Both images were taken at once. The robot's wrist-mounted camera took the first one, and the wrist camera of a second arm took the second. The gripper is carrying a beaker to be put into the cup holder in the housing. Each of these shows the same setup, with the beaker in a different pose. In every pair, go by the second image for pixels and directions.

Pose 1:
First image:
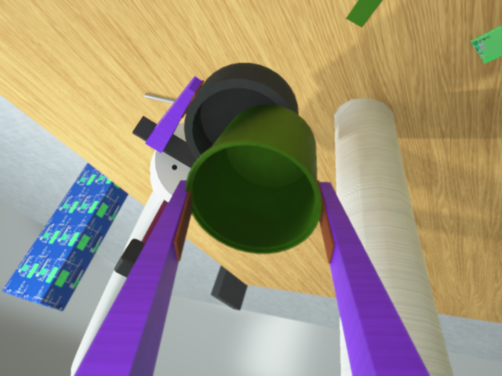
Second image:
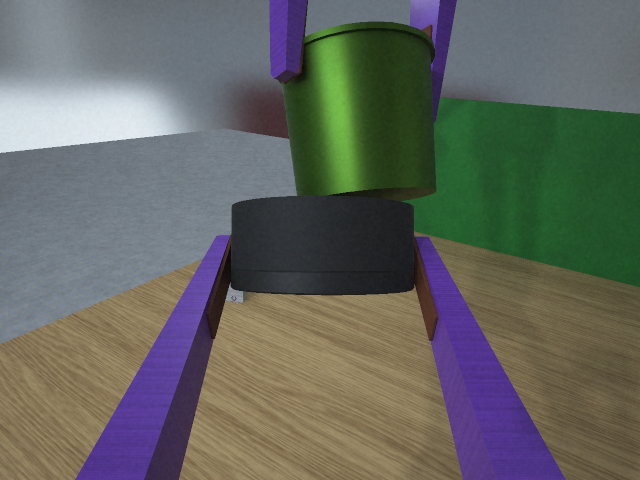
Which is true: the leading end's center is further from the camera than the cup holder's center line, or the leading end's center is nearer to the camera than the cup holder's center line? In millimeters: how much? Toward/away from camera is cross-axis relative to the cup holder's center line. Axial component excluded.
6.1 mm further

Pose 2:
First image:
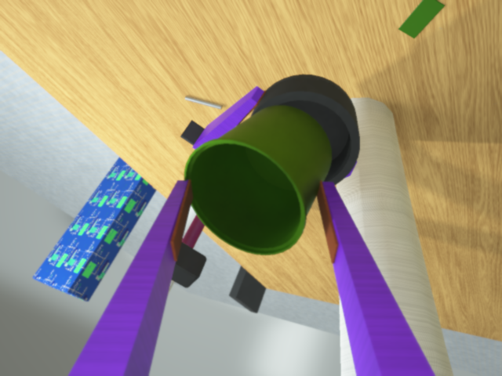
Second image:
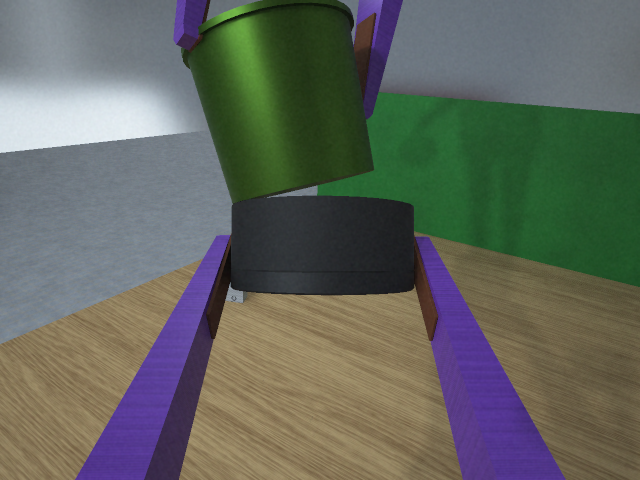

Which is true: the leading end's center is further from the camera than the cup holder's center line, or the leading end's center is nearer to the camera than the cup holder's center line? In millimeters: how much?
2.9 mm nearer

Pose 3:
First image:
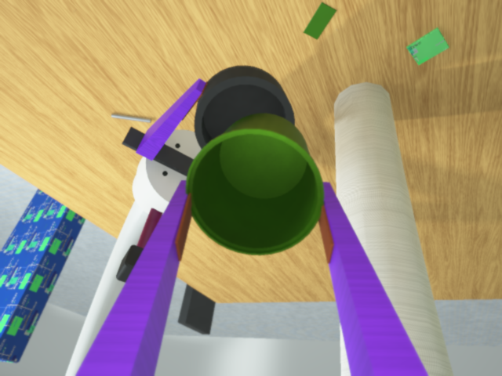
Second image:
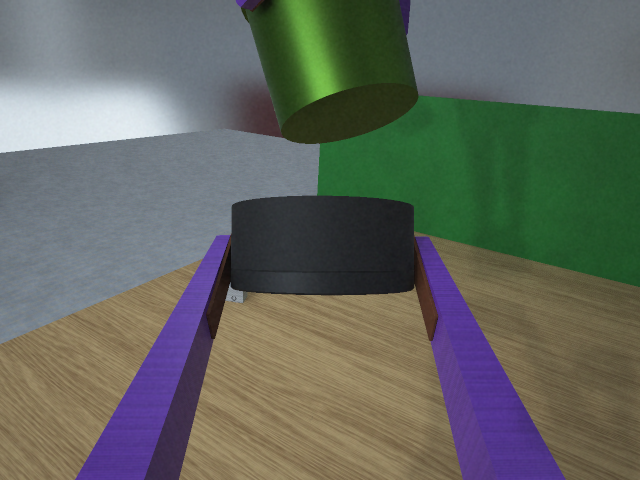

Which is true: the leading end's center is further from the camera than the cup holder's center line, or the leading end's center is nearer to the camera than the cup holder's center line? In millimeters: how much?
0.9 mm further

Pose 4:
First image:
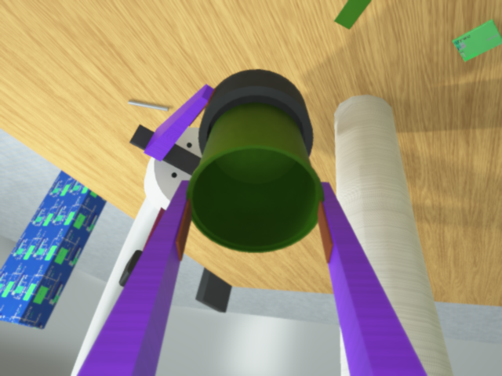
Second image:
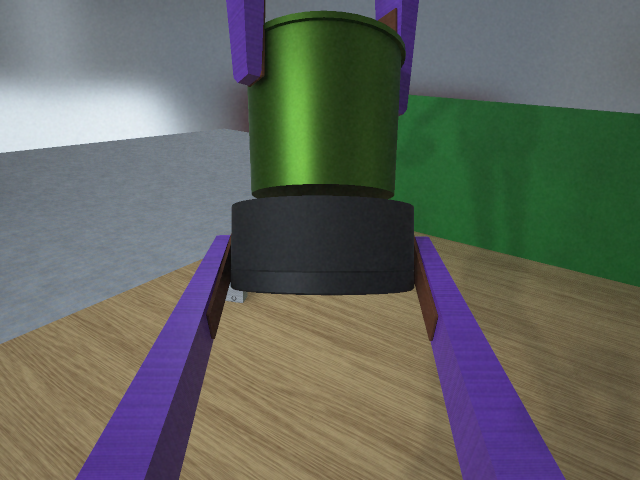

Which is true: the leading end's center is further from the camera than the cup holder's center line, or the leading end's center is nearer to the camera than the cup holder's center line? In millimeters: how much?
0.0 mm

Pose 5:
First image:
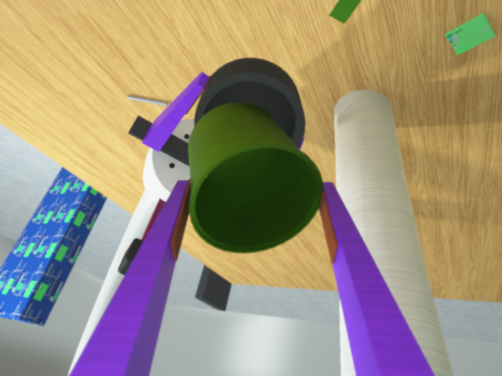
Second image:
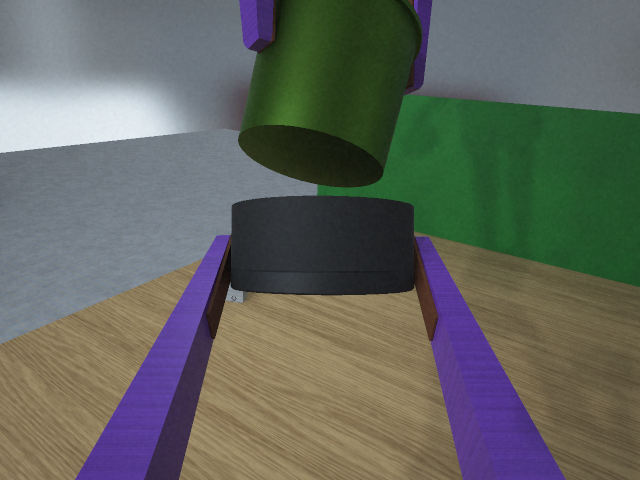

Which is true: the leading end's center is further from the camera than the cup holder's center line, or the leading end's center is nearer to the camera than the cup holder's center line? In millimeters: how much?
6.7 mm nearer

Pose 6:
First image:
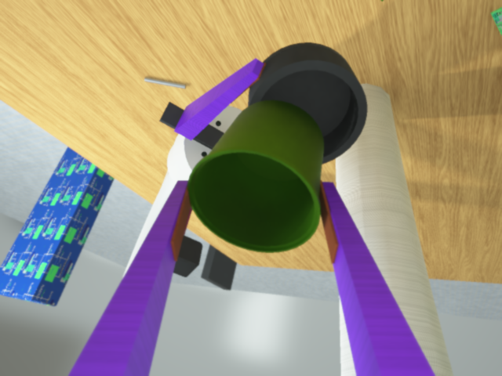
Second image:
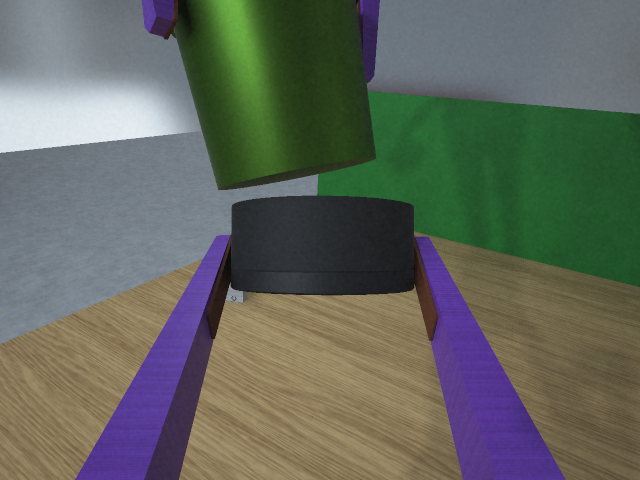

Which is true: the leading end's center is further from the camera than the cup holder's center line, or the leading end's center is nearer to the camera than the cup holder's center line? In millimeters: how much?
16.8 mm nearer
